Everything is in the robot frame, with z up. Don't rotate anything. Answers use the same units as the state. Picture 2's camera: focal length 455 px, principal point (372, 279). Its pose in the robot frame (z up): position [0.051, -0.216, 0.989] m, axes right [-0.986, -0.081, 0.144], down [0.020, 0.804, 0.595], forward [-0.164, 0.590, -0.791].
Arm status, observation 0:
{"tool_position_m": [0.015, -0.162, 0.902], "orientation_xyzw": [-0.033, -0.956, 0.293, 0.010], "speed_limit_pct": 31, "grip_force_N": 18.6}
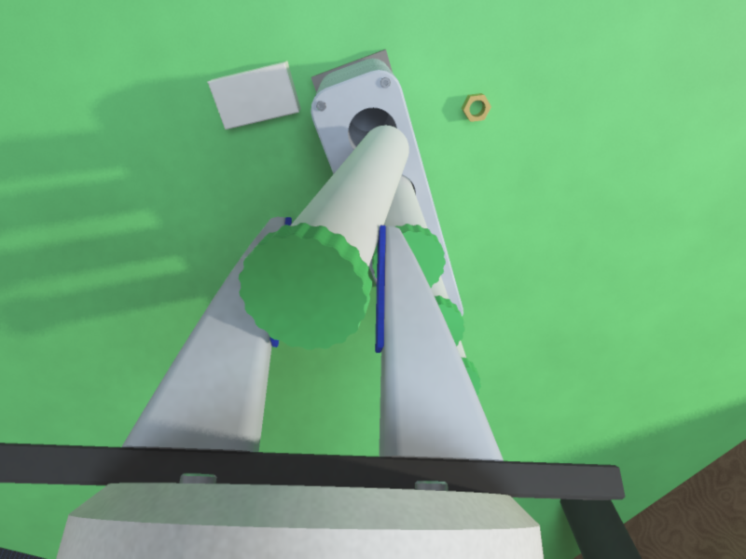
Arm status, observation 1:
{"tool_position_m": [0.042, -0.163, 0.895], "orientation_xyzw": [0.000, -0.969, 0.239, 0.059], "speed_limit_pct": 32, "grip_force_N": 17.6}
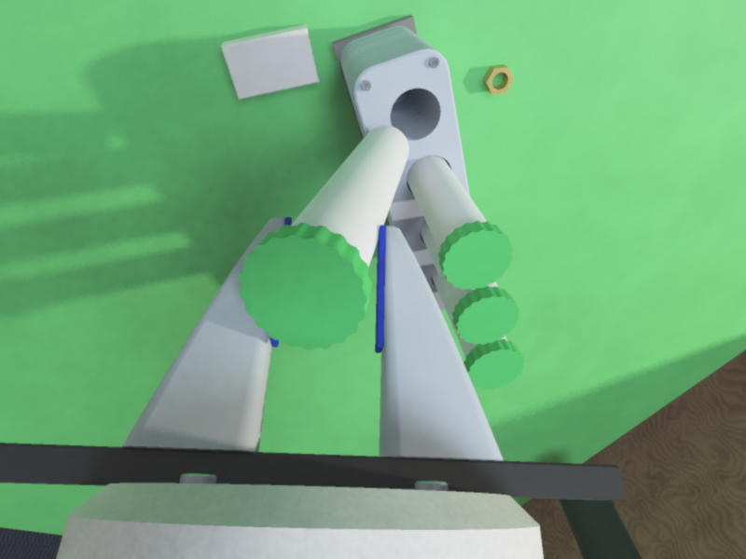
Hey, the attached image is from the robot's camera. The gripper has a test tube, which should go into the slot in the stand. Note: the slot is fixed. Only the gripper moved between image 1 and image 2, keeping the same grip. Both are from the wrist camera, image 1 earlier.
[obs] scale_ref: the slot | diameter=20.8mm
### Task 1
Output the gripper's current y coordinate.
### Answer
-0.163 m

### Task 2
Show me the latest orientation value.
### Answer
[0.000, -0.969, 0.239, 0.059]
